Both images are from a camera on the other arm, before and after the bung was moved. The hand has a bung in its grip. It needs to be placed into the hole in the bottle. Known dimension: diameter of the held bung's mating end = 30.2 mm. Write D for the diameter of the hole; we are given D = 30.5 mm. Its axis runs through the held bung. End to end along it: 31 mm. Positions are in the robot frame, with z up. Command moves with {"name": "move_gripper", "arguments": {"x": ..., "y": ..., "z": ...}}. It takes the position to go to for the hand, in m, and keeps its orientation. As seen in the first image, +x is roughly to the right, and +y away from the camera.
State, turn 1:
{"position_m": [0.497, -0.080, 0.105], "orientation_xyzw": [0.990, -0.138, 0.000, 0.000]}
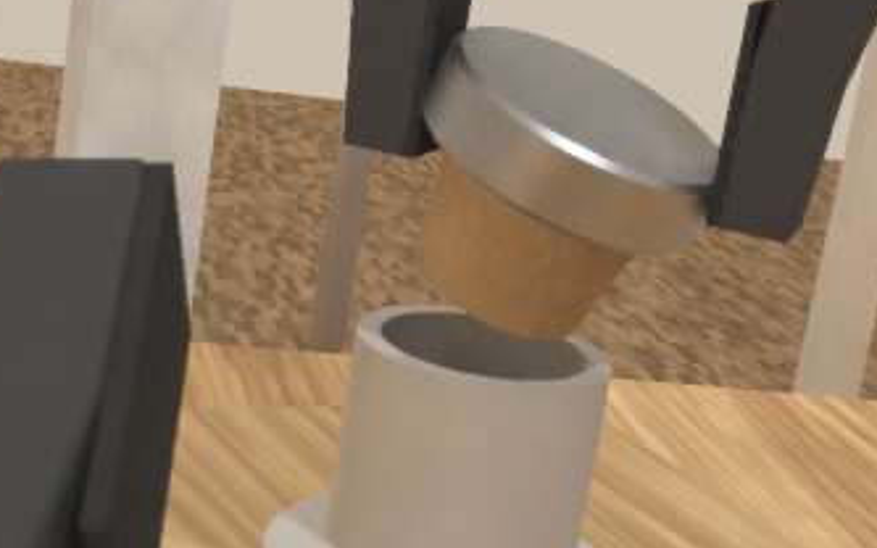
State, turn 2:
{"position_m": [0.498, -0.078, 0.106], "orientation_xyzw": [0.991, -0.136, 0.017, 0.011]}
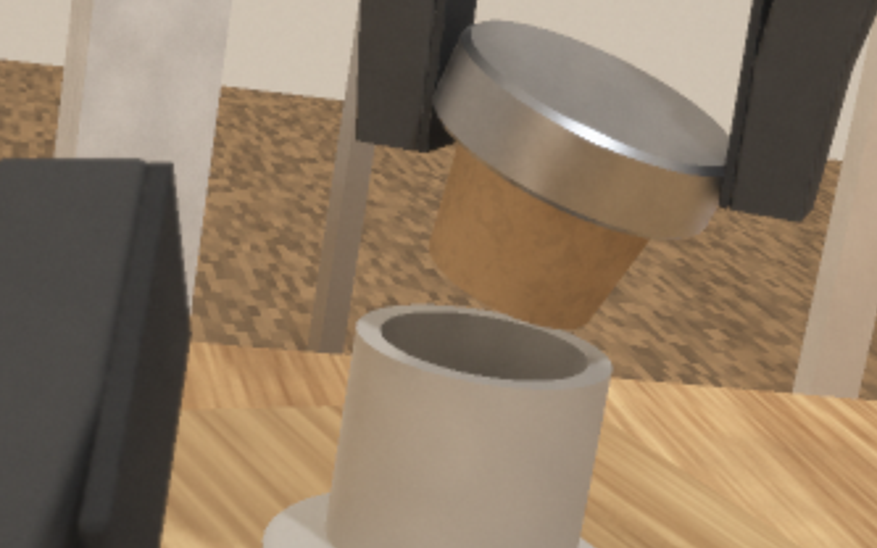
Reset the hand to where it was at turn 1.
{"name": "move_gripper", "arguments": {"x": 0.497, "y": -0.080, "z": 0.105}}
